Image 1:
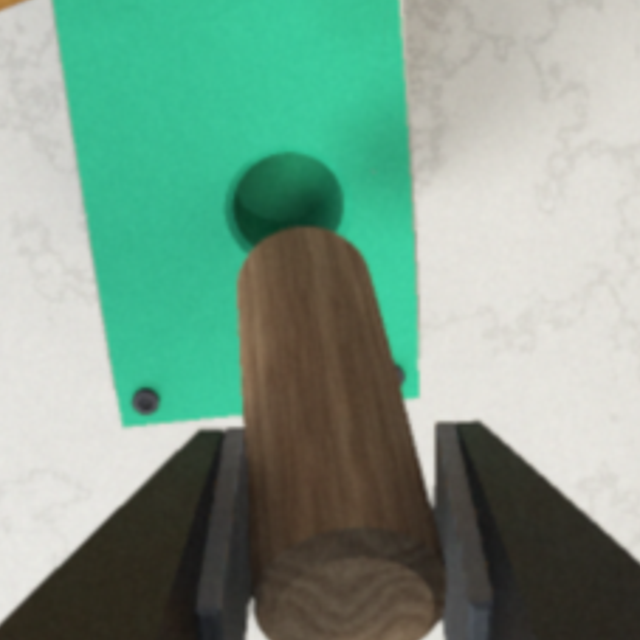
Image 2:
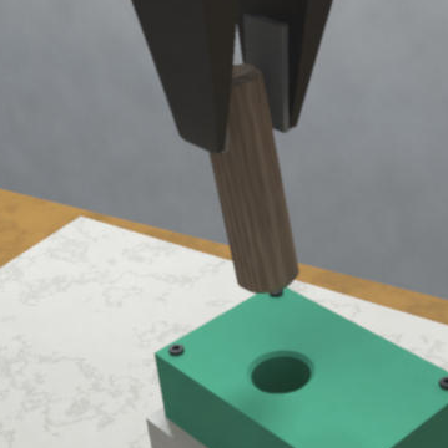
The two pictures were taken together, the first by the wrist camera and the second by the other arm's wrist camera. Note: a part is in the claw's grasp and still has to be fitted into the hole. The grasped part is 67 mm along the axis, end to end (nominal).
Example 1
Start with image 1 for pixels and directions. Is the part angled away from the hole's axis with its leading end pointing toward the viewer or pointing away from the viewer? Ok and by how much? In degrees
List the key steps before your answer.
If it were straight, the part would be seen about 20° from end-on
It's seen about 29° from end-on
Its rear end leans 29 - 20 = 9° away from the viewer, so its leading end points toward the viewer
Answer: Toward, 9°
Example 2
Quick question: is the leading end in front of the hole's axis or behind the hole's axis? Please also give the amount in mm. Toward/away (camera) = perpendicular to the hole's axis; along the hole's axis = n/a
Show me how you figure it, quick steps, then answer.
Image 1: leading end at (303, 281), hole at (289, 208)
Image 2: leading end at (269, 281), hole at (280, 371)
Let g be the gap along the axis, d the offset away from image 1's camera, and s the offset to the right in image 1
s ≈ -0.3 mm
In image 1 it looks 10.9 mm out along the axis: 0.28 g + 0.96 d = 10.9
In image 2 it looks 27.7 mm out along the axis: 0.79 g + 0.43 d - 0.45 s = 27.7
Solving: g = 34.1 mm, d = 1.4 mm
Answer: Behind, 1.4 mm
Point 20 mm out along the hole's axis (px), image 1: (296, 242)
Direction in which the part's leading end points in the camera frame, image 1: [-0.03, -0.62, 0.78]
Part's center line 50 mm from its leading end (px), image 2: (238, 129)
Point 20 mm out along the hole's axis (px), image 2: (275, 321)
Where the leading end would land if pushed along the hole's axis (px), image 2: (277, 369)
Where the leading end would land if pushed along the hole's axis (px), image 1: (289, 216)
